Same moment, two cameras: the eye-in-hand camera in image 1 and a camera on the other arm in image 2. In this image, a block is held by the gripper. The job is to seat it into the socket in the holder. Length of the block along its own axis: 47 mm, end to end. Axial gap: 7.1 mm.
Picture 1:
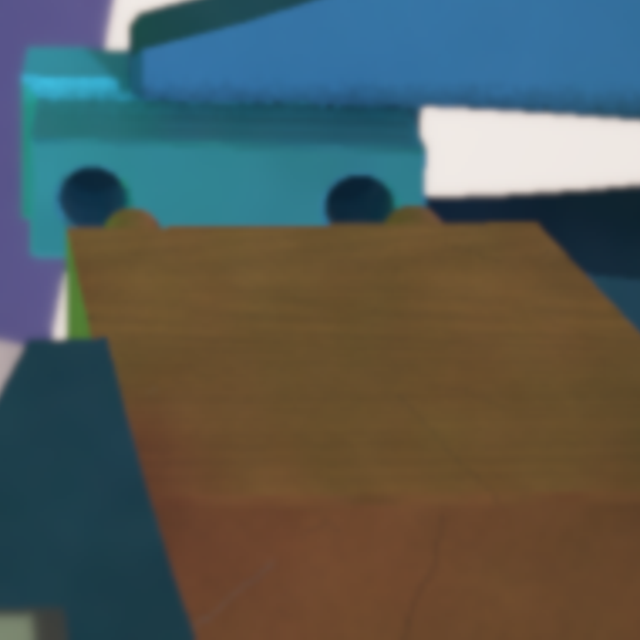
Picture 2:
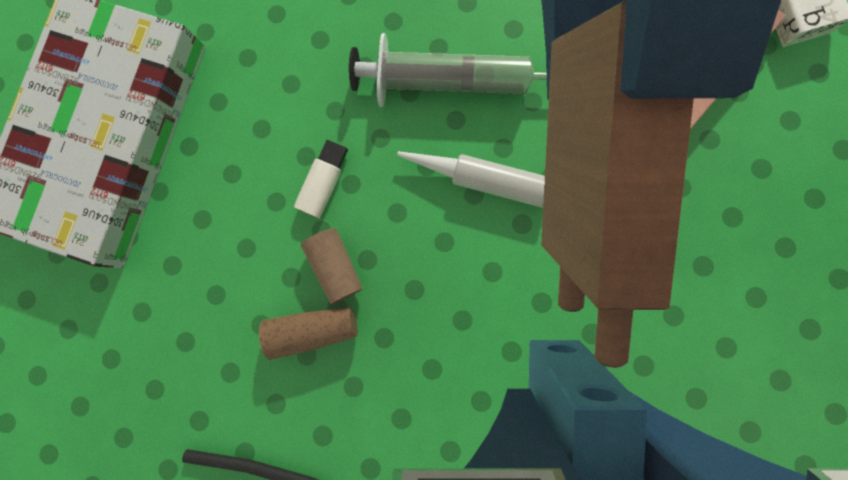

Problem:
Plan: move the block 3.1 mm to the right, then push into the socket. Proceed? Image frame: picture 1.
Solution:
Not yet. That move goes the wrong way. Swing the block's tail end 7° to the left, pivoting on its tip. Move the block 3.1 mm to the left. Then push it straight in.
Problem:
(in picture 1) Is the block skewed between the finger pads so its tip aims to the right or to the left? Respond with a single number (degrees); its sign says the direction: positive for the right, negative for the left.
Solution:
0
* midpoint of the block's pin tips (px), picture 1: (270, 232)
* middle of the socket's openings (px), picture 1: (225, 205)
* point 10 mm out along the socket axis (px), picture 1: (232, 252)
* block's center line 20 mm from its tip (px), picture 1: (330, 347)
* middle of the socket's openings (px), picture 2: (578, 367)
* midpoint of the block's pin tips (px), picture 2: (588, 332)
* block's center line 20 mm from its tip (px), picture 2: (597, 211)
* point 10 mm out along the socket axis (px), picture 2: (580, 310)
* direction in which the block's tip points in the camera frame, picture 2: [0.00, 0.97, 0.24]
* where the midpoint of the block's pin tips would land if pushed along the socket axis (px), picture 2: (586, 373)
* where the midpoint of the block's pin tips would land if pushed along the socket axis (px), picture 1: (263, 200)
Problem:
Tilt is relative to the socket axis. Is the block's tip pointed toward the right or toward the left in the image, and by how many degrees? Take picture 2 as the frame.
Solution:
Toward the left, 2°
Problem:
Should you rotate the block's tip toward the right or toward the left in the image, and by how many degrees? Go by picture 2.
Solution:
Toward the right, 2°
